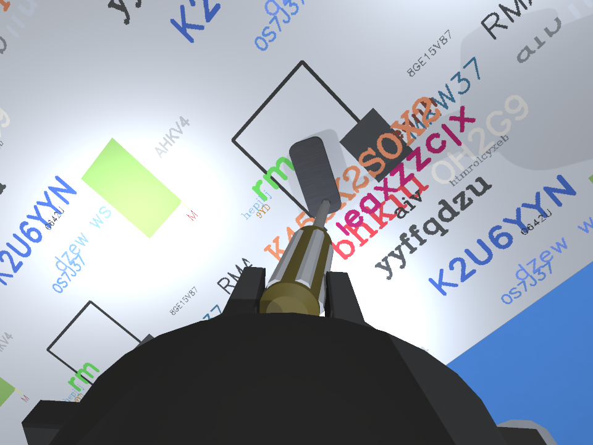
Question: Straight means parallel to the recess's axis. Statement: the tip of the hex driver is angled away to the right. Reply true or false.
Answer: true

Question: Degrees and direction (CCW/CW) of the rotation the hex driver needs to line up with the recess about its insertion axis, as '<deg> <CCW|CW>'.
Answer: 22 CCW

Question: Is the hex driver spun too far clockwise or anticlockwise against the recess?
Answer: clockwise

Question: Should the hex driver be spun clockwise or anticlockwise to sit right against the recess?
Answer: anticlockwise
